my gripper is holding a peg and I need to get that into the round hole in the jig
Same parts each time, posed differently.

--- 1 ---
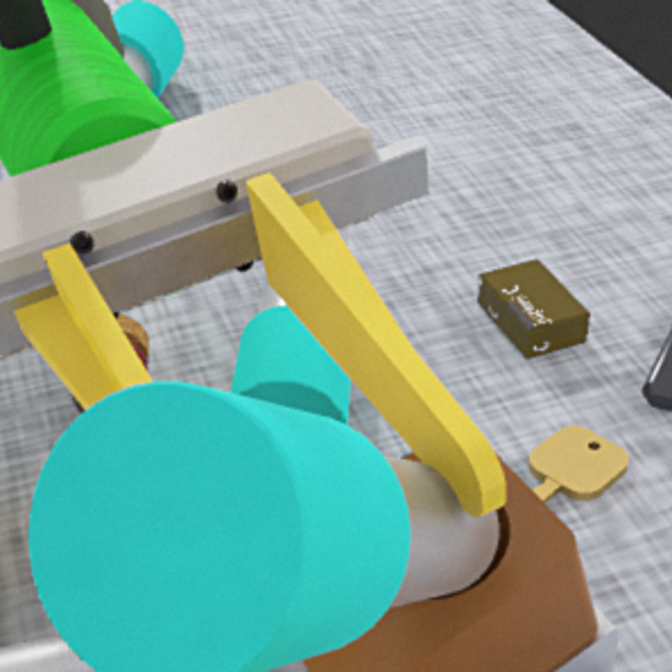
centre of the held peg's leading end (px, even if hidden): [438, 530]
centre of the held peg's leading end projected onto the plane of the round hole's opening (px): [448, 553]

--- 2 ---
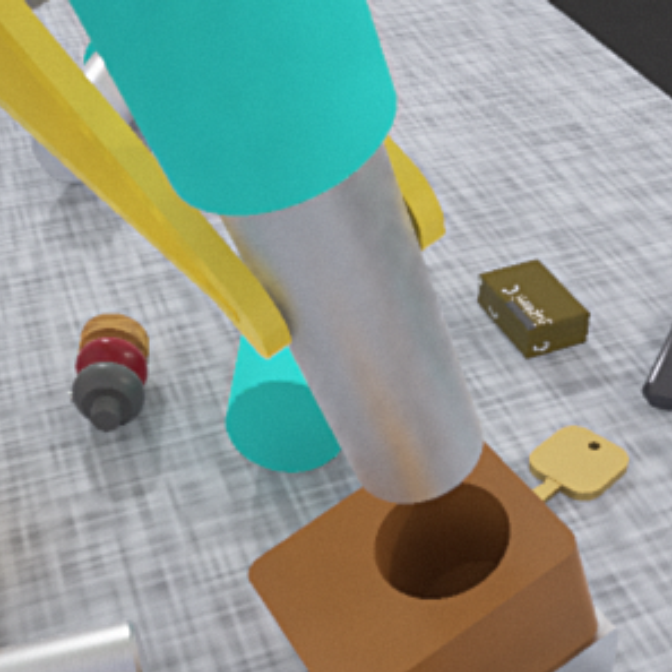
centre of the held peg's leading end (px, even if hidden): [419, 451]
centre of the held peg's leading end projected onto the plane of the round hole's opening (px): [452, 528]

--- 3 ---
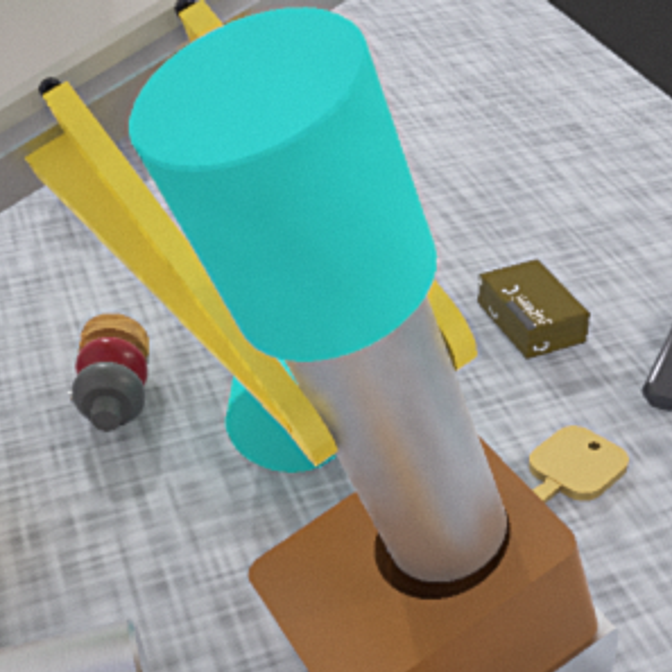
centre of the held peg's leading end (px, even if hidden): [448, 532]
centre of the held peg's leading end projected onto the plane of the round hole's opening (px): [448, 533]
